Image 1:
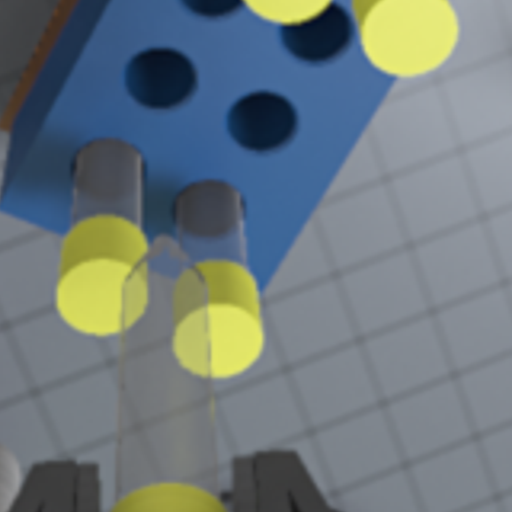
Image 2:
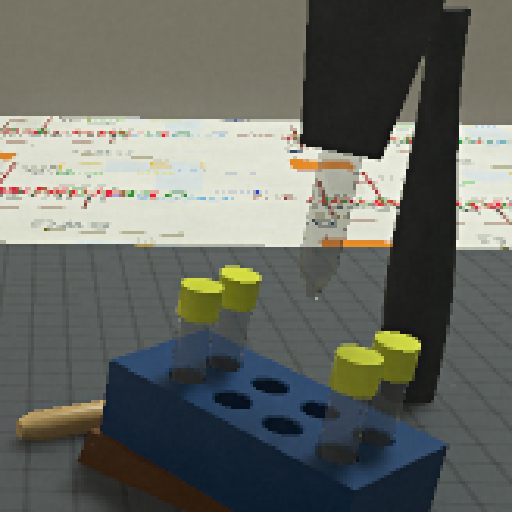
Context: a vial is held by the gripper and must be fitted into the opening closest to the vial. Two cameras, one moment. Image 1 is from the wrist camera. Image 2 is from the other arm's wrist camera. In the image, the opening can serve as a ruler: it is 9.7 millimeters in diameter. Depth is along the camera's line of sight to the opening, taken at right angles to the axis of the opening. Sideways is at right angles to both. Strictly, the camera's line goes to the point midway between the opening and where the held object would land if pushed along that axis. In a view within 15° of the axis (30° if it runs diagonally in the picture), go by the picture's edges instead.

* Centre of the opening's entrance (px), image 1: (159, 80)
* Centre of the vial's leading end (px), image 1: (163, 243)
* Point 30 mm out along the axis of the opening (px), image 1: (161, 215)
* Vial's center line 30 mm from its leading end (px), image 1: (166, 454)
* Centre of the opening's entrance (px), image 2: (282, 425)
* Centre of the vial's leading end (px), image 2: (311, 296)
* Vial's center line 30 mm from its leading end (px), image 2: (336, 176)
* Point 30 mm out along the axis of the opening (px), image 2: (306, 316)
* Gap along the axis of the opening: 35.2 mm
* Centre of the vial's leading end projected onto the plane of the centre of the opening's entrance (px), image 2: (283, 424)
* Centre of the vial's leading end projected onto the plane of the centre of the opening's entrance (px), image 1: (161, 80)
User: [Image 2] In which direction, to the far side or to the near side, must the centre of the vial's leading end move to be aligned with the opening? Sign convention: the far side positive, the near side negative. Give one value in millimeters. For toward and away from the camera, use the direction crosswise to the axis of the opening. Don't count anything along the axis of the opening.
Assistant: -0.2
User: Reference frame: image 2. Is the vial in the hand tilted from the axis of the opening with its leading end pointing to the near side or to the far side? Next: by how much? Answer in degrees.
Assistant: 0 deg
